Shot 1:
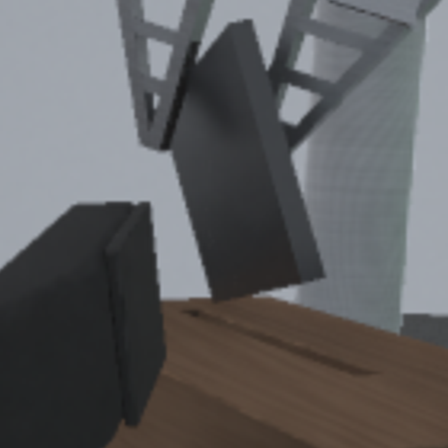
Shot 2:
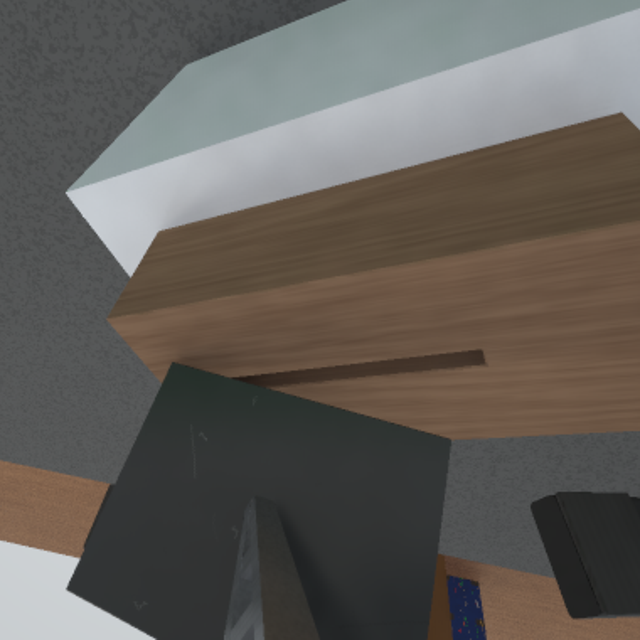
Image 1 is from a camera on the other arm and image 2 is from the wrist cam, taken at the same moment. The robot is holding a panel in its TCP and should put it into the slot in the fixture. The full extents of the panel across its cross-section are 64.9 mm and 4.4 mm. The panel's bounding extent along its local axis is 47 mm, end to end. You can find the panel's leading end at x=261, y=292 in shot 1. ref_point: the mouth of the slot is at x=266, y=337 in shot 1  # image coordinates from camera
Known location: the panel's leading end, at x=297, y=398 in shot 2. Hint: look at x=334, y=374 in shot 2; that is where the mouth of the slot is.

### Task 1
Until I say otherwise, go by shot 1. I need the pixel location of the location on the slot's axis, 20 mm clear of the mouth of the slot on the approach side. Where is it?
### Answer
x=271, y=234

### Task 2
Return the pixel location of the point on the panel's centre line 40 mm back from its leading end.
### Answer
x=207, y=101

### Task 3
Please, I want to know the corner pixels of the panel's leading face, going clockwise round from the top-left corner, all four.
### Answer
x=213, y=303, x=231, y=298, x=326, y=277, x=302, y=284

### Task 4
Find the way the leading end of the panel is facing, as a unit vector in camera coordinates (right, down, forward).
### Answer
[0.27, 0.96, -0.06]

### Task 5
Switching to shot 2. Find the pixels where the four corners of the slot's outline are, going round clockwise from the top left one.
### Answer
x=209, y=381, x=482, y=350, x=486, y=365, x=218, y=393

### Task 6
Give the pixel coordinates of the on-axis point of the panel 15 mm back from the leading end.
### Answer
x=276, y=470

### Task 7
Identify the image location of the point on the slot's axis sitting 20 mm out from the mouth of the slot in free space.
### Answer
x=328, y=459

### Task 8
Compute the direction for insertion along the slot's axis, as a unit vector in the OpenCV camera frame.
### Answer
[0.16, -0.61, 0.78]

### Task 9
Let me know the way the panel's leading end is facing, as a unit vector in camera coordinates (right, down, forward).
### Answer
[0.32, -0.79, 0.52]

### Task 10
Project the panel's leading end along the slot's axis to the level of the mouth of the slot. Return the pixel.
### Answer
x=302, y=370

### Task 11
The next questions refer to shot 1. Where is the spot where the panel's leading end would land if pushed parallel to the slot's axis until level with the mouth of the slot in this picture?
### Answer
x=259, y=330

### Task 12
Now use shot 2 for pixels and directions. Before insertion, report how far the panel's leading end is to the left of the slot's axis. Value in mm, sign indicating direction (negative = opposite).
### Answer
7.7

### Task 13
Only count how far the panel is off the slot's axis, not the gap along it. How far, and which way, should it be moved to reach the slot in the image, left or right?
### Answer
7.7 mm right

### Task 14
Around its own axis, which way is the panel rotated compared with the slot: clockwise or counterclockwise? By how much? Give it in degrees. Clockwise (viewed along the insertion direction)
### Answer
Clockwise, 14°

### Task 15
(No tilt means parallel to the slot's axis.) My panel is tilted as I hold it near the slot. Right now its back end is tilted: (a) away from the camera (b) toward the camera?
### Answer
a

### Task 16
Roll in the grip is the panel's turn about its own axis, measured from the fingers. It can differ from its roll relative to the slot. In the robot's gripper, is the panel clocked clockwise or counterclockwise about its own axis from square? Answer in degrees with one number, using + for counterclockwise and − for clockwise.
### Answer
29

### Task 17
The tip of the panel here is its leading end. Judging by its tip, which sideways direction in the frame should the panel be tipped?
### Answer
Left

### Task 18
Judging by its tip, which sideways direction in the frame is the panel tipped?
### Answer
Right
